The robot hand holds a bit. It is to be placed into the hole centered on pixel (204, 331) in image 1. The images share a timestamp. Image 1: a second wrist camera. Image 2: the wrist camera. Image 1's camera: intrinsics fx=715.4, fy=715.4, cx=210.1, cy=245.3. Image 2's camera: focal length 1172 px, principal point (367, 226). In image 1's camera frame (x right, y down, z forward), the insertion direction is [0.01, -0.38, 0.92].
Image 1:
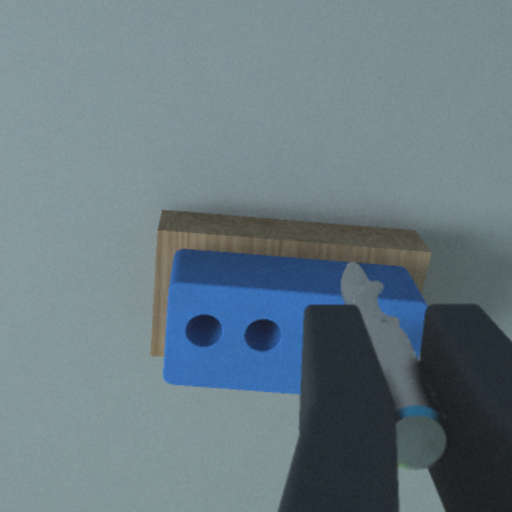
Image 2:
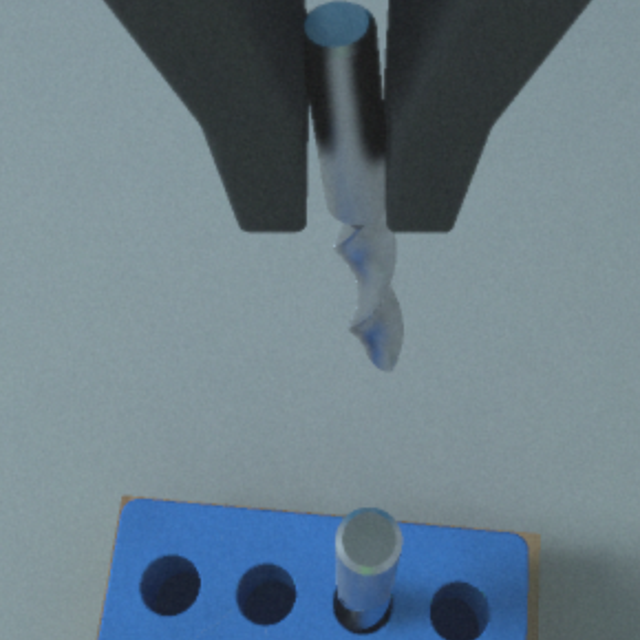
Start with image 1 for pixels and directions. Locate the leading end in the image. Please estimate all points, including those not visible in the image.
(358, 279)
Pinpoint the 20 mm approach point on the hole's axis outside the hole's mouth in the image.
(202, 371)
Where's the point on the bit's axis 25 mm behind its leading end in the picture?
(372, 317)
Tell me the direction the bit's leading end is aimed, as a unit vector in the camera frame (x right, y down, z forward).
[0.10, -0.23, 0.97]
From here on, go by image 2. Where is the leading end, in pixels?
(378, 350)
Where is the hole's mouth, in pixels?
(170, 584)
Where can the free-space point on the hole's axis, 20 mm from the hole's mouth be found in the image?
(152, 562)
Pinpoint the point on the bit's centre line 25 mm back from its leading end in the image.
(366, 260)
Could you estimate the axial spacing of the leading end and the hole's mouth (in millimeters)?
30.9
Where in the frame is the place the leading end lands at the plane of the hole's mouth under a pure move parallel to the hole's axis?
(373, 411)
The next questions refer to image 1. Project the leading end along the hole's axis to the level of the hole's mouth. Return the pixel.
(336, 227)
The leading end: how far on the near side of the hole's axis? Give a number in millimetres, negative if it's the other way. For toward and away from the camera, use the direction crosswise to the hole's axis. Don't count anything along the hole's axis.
24.3
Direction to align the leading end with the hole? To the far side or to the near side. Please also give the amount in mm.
24.3 mm to the far side
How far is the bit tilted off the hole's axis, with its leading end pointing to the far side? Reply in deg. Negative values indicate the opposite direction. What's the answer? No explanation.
10
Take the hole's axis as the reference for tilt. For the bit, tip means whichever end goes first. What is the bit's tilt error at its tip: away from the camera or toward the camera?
The tip is off by 10° away from the camera.
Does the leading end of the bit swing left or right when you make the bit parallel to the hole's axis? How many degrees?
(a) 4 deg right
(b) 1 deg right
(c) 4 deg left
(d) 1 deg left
c
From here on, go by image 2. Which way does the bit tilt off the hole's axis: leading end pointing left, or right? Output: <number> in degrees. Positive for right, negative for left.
5
